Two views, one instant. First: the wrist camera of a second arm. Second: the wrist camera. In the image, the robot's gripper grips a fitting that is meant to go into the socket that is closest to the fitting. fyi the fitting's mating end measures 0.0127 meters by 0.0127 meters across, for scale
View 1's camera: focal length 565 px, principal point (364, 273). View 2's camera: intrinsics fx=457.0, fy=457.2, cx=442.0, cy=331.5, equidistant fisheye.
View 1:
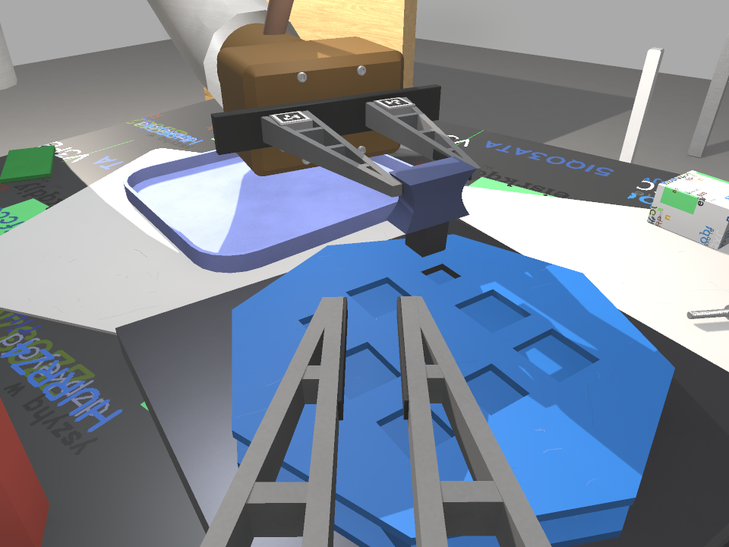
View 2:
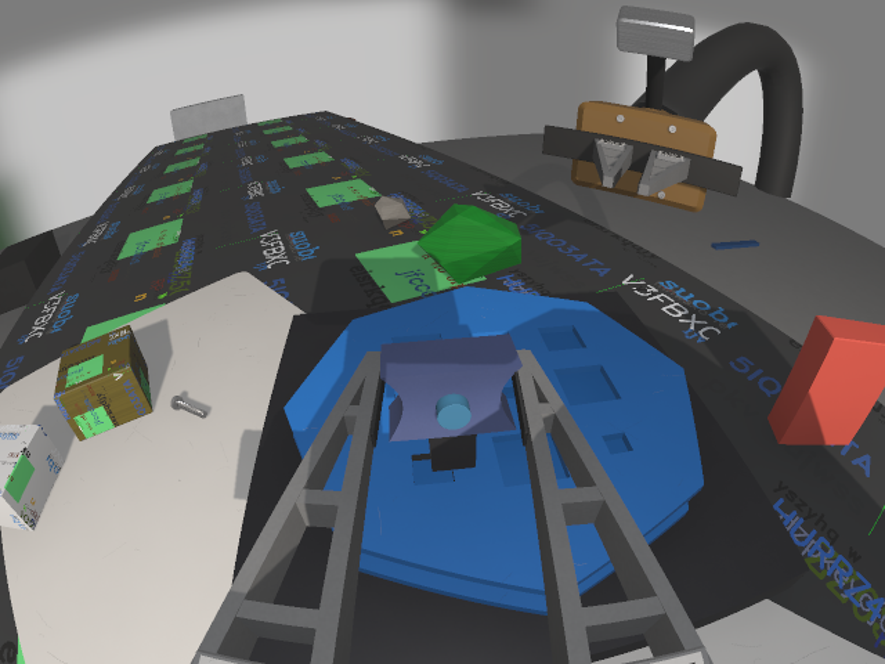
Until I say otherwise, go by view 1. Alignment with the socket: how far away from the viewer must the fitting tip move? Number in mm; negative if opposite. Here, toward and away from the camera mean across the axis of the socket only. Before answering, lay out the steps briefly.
View 1: tip at (424, 247), socket at (440, 274)
View 2: tip at (451, 454), socket at (432, 468)
Let g be the gap along the axis, d the offset away from view 1's camera, and s the offset to the right in view 1
s ≈ -8.0 mm
In view 1 it looks 11.0 mm out along the axis: 0.85 g + 0.53 d + 0.01 s = 11.0
In view 2 it looks 3.7 mm out along the axis: 0.62 g - 0.61 d + 0.49 s = 3.7
Solving: g = 12.7 mm, d = 0.5 mm
Final answer: -0.5

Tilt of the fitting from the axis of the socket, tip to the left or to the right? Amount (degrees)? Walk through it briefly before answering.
Tip at (424, 247)
30 mm back along its center line: (431, 185)
If it were straight, that would be at (429, 184)
The difference has a component of 2.1 px to the right
At about 2.43 px/mm, that's 2.1 / 2.43 = 0.9 mm
Its upper end leans asin(0.9 / 30) = 2° that way, so its tip points to the left
Final answer: 2° left

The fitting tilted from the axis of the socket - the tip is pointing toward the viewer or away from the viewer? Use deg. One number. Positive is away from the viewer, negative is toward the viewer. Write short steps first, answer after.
Tip at (424, 247)
30 mm back along its center line: (431, 185)
If it were straight, that would be at (429, 184)
The difference has a component of 0.7 px toward the viewer
At about 0.97 px/mm, that's 0.7 / 0.97 = 0.7 mm
Its upper end leans asin(0.7 / 30) = 1° that way, so its tip points away from the viewer
Final answer: 1
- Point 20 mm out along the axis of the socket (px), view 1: (444, 235)
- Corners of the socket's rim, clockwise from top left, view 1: (420, 271), (442, 263), (461, 276), (439, 285)
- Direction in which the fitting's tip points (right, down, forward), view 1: [-0.03, 0.83, 0.56]
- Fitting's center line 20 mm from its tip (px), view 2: (450, 405)
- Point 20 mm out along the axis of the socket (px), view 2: (430, 426)
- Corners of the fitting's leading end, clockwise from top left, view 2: (429, 442), (468, 438), (474, 467), (433, 471)
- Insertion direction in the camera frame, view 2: [0.02, 0.83, 0.56]
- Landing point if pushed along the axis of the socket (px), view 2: (451, 480)
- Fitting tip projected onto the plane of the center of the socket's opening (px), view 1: (423, 271)

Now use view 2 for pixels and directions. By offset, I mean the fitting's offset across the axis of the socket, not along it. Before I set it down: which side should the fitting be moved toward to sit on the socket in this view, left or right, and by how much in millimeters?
Left, 6.1 millimeters

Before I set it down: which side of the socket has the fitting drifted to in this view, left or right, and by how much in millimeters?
Right, 6.1 millimeters

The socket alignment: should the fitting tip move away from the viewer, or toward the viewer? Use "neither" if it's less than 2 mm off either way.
Away

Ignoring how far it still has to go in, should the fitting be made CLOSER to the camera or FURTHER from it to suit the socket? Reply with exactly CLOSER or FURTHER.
FURTHER

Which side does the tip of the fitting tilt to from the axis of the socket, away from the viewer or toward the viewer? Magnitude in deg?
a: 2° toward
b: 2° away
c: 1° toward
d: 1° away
a

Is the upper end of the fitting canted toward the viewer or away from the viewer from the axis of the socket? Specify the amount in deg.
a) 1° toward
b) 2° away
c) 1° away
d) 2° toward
b
